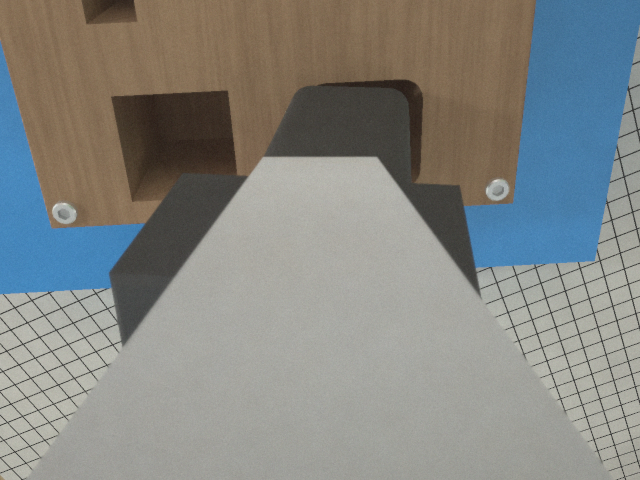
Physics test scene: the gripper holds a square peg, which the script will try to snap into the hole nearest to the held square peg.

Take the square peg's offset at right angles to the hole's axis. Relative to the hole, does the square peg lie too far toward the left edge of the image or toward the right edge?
It lies too far toward the left edge.
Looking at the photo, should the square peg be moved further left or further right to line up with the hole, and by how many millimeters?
Further right, 4.3 mm
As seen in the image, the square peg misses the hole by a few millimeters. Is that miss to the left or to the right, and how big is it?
To the left, 4.3 mm
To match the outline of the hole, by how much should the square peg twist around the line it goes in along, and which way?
Anticlockwise, 2.3°.
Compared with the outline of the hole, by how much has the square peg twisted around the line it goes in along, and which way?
Clockwise, 2.3°.
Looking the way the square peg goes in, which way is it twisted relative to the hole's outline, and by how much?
Clockwise, 2.3°
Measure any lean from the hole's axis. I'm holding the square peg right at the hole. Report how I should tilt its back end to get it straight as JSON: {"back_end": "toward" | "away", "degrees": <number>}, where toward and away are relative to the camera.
{"back_end": "away", "degrees": 2.3}
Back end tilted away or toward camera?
toward
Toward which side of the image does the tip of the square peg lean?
Right
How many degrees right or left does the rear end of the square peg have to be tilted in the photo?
8.1° right.
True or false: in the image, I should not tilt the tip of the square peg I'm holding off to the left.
False
